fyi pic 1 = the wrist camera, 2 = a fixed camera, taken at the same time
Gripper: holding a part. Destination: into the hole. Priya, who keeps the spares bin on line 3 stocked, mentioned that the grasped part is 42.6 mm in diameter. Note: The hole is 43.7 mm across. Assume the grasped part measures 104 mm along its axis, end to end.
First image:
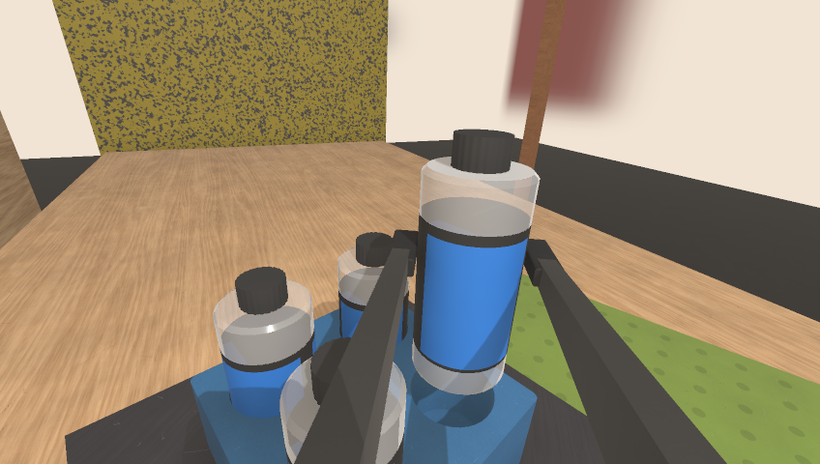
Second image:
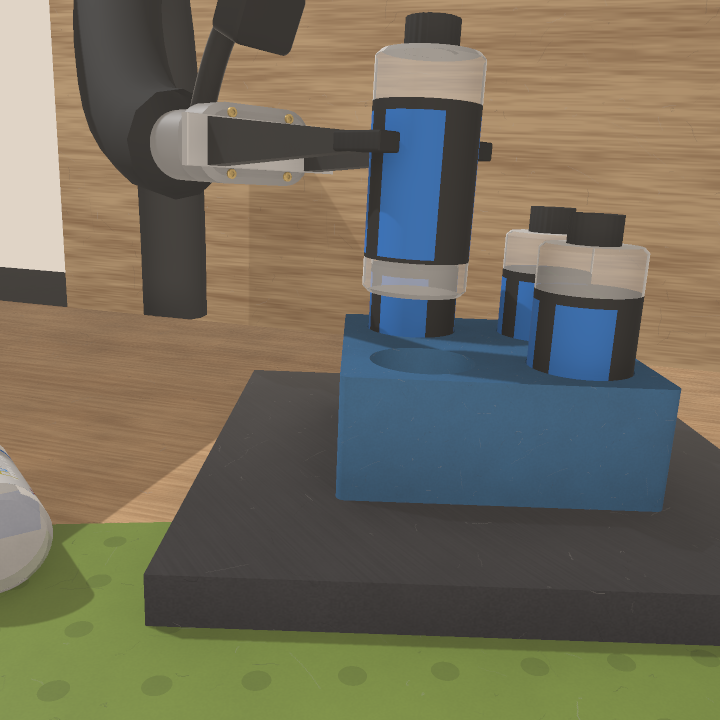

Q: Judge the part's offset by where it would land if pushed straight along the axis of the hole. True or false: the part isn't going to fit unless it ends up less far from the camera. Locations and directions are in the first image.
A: False
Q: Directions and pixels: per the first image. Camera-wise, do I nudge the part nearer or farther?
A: farther
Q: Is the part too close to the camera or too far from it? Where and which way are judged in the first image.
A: Too close
